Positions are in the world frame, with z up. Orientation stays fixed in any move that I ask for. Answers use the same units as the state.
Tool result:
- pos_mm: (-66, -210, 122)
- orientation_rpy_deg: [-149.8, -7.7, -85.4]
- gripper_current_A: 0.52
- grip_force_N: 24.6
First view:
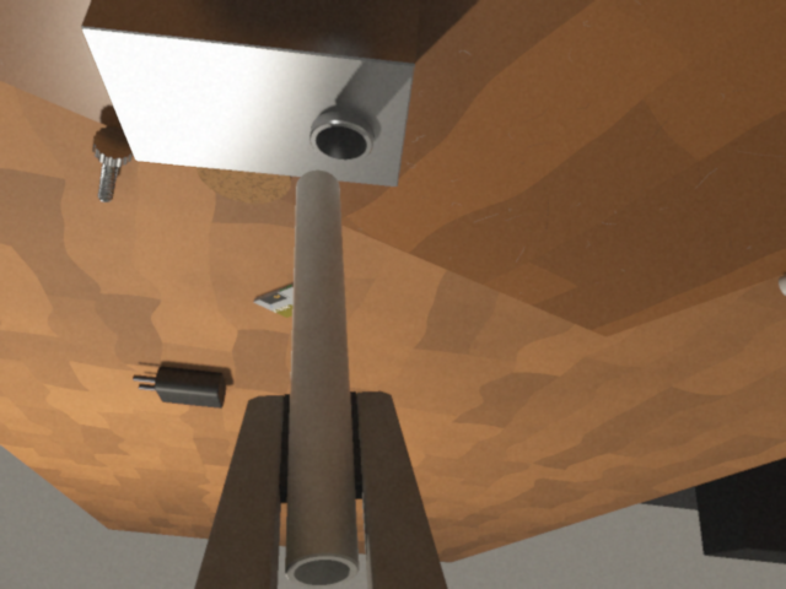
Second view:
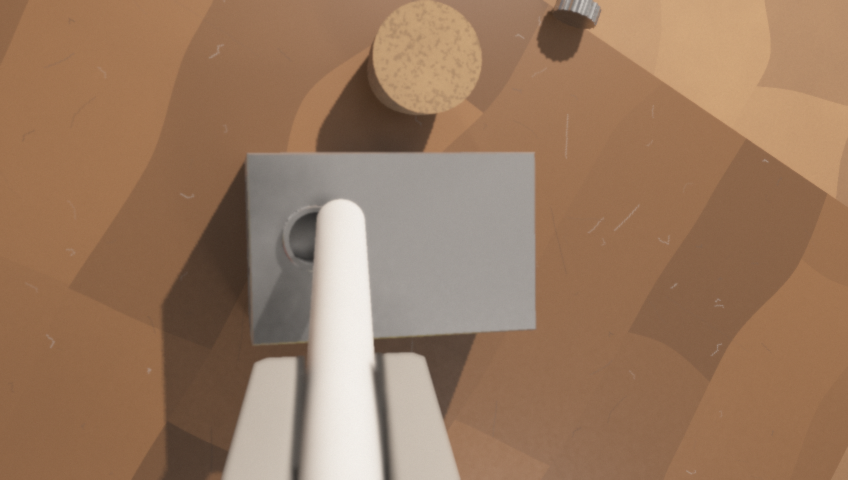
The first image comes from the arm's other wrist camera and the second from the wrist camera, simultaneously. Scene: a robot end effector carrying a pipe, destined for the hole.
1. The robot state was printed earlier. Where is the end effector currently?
(-66, -210, 122)
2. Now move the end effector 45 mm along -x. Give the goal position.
(-111, -210, 122)
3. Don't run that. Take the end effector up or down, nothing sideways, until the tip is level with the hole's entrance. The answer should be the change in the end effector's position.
(0, 0, -11)
